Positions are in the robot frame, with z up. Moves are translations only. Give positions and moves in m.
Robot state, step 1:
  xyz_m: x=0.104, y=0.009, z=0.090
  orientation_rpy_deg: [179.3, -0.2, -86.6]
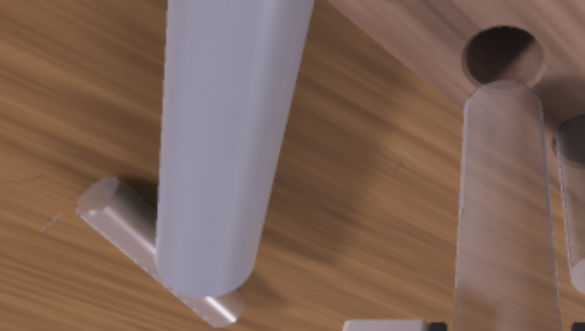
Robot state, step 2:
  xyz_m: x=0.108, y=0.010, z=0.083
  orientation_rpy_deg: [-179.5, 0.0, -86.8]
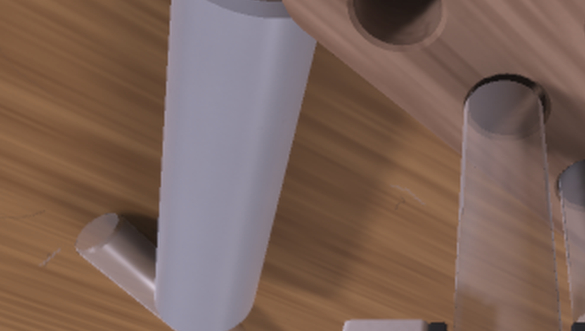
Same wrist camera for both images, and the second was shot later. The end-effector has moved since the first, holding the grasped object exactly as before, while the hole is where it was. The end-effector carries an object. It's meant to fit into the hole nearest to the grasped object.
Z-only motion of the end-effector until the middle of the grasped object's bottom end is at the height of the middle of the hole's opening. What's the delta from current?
x=0.000, y=0.000, z=-0.003
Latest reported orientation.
[-179.5, 0.0, -86.8]
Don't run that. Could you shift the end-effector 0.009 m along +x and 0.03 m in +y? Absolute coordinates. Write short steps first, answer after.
Now at x=0.108, y=0.010, z=0.083
Move by x=0.009, y=0.030, z=0.000
x: 0.108 + 0.009 = 0.117
y: 0.010 + 0.030 = 0.040
z: 0.083 + 0.000 = 0.083
=> x=0.117, y=0.040, z=0.083
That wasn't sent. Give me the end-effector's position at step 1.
x=0.104, y=0.009, z=0.090
